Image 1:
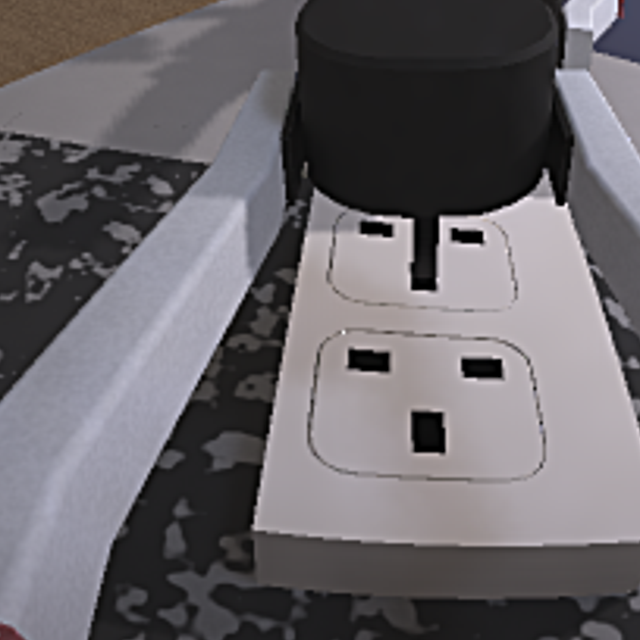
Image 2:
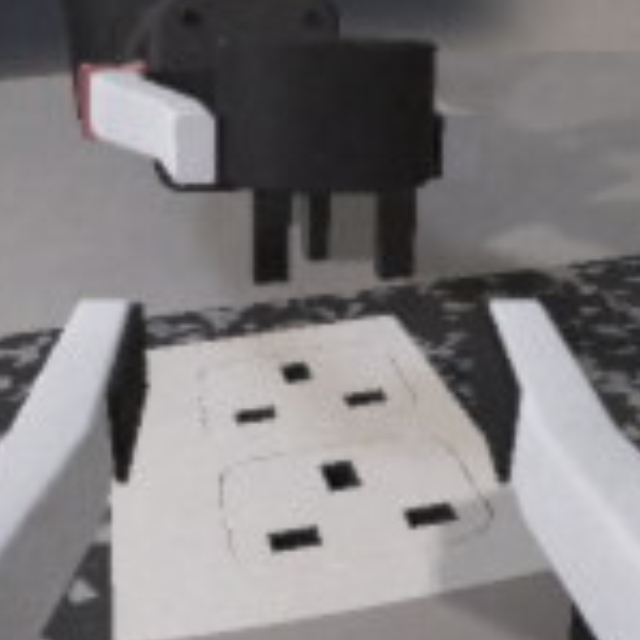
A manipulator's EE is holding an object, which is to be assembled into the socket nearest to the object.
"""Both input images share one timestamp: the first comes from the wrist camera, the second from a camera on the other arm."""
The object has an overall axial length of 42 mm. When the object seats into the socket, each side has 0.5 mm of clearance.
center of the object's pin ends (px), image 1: (423, 235)
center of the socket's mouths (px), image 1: (427, 400)
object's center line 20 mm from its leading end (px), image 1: (425, 137)
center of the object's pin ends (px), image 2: (322, 266)
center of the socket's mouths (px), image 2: (302, 386)
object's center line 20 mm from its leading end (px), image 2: (324, 159)
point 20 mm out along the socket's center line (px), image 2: (293, 296)
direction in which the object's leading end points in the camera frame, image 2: [-0.01, 0.96, 0.27]
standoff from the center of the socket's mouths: 29.6 mm
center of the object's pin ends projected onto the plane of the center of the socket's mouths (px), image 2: (333, 409)
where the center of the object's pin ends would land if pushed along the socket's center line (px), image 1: (405, 354)

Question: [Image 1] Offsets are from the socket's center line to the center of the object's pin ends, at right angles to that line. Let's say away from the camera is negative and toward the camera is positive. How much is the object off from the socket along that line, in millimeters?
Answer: -11.5 mm

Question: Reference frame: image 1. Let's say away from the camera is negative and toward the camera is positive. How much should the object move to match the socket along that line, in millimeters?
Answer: +11.5 mm

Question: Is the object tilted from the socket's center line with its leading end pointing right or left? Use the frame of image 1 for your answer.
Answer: right

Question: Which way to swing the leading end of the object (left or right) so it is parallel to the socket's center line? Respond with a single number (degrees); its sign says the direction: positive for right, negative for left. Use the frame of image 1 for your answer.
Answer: -5.8

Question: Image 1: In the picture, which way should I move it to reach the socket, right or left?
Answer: right

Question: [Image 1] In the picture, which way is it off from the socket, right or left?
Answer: left
